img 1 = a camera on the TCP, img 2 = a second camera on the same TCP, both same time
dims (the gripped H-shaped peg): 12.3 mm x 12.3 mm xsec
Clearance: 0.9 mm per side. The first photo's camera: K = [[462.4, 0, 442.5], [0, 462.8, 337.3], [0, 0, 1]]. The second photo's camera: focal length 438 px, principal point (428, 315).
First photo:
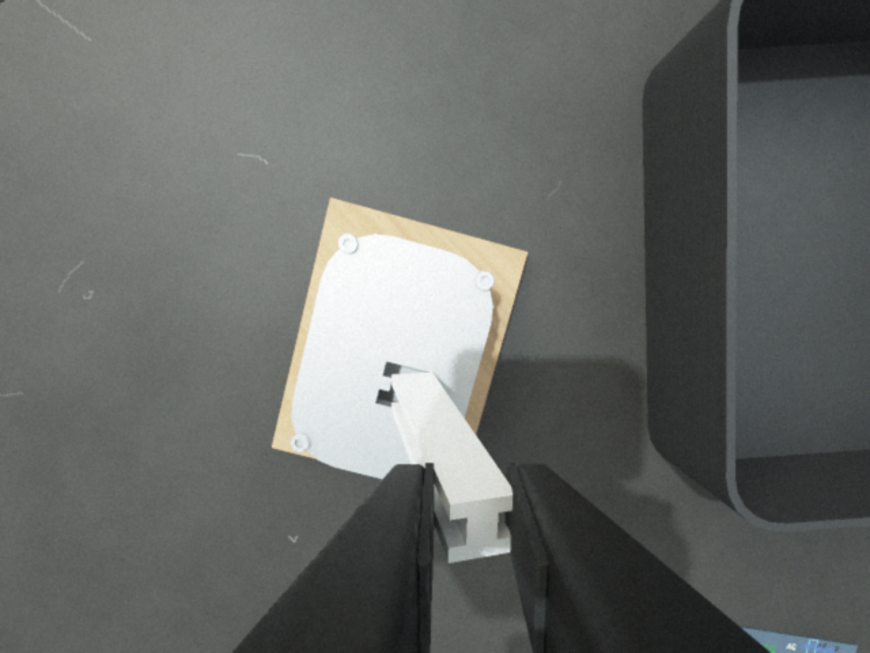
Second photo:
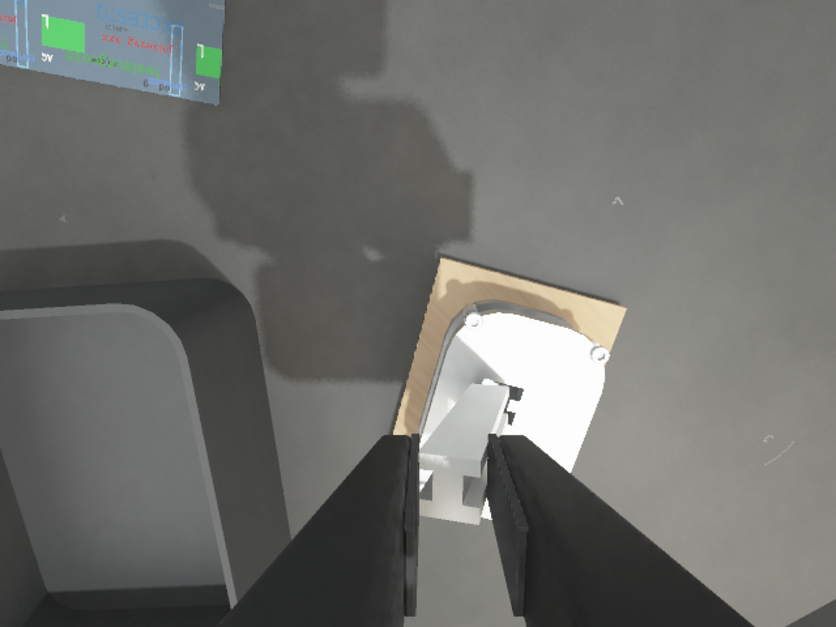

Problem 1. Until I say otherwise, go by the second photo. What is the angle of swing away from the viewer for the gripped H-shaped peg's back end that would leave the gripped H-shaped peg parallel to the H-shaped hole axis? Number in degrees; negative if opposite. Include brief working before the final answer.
Tip at (489, 403)
50 mm back along its center line: (461, 460)
If it were straight, that would be at (516, 501)
The difference has a component of 47.4 px toward the viewer
At about 4.07 px/mm, that's 47.4 / 4.07 = 11.6 mm
Its back end leans asin(11.6 / 50) = 13° that way, so its tip points away from the viewer
=> 13
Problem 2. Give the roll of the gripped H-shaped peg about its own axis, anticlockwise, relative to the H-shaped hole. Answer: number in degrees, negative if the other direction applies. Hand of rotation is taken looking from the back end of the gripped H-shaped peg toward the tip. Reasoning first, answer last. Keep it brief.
Across its tip, its midline runs from (470, 401) to (508, 405)
Matched to the H-shaped hole, that would run from (471, 396) to (507, 409)
So it's rolled about 15° anticlockwise
=> 15
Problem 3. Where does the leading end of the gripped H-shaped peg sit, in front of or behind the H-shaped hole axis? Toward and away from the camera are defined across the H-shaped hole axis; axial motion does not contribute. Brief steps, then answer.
The second photo: tip at (489, 403), H-shaped hole at (498, 402)
The first photo: tip at (412, 392), H-shaped hole at (402, 387)
Let g be the gap along the axis, d the offset away from the second photo's camera, and s the offset to the right in the second photo
s ≈ -2.8 mm
In the second photo it looks -0.5 mm out along the axis: 0.43 g + 0.9 d + 0.02 s = -0.5
In the first photo it looks 0.4 mm out along the axis: 0.23 g - 0.79 d + 0.57 s = 0.4
Solving: g = 2.6 mm, d = -1.8 mm
=> in front
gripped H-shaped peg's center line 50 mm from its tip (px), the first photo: (459, 485)
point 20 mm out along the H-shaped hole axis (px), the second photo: (507, 431)
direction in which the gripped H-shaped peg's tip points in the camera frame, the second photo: [0.26, -0.06, 0.96]
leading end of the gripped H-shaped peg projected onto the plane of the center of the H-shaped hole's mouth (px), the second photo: (488, 399)
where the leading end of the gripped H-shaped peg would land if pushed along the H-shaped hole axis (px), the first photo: (412, 390)
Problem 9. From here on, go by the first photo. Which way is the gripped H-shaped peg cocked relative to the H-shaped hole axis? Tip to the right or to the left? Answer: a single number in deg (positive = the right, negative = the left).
-14
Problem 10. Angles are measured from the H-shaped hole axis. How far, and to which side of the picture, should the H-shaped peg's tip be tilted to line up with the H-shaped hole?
14° to the right
